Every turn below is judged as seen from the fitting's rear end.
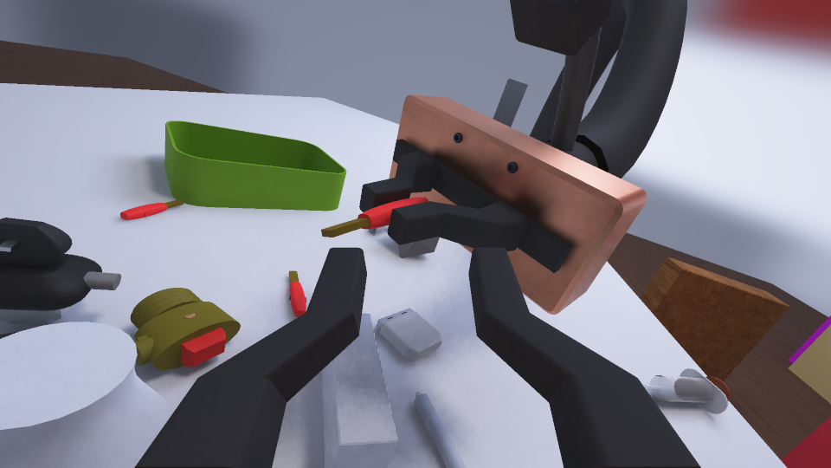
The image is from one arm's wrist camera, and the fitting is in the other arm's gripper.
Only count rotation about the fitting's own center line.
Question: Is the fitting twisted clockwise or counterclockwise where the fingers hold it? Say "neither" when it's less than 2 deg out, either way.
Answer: clockwise
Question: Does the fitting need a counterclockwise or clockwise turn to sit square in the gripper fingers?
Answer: counterclockwise
